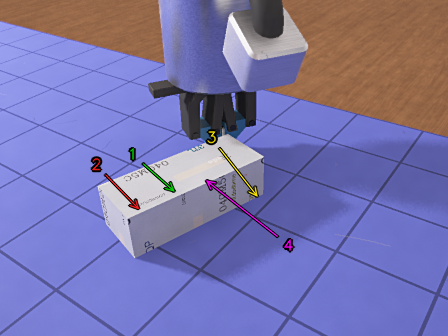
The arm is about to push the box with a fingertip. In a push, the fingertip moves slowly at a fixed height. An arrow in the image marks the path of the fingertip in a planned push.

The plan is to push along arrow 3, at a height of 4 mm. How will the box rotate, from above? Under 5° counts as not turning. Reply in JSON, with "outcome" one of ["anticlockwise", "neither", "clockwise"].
{"outcome": "clockwise"}
